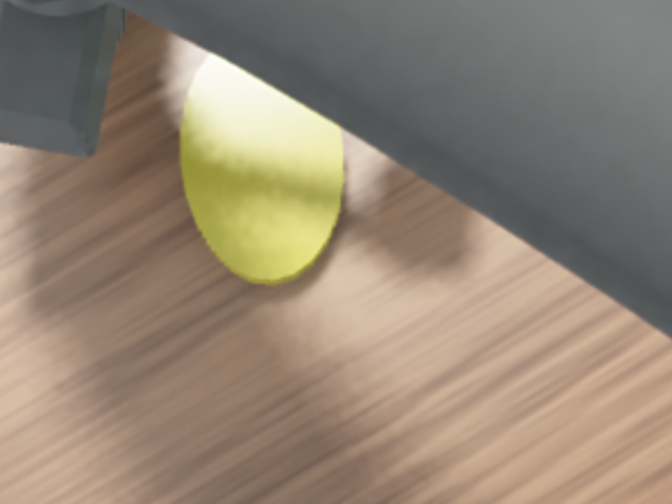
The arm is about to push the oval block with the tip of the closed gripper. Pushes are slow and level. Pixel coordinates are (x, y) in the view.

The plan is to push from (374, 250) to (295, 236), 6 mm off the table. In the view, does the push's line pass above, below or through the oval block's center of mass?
Below it

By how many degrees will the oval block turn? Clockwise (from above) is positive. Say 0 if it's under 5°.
18
